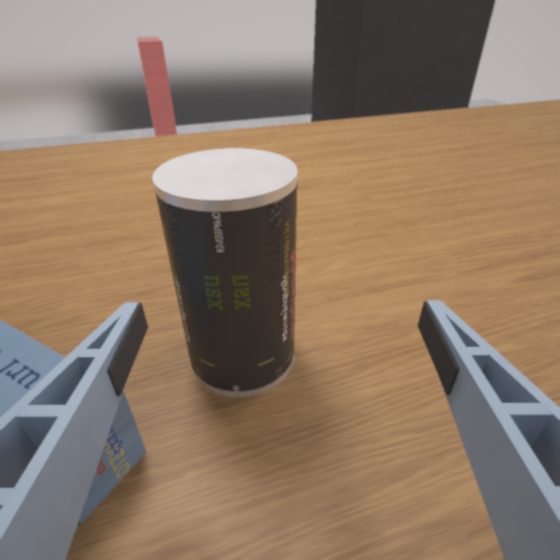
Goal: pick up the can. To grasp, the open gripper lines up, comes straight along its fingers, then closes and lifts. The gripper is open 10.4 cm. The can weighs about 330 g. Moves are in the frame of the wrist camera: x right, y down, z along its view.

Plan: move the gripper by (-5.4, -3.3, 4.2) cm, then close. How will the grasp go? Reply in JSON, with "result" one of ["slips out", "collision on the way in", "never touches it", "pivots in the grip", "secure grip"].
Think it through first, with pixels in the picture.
Open fingertips: (63, 239) and (277, 238)
Their height above the table: 9.2 cm
Way in: a finger hits the can at (278, 261).
Answer: {"result": "collision on the way in"}
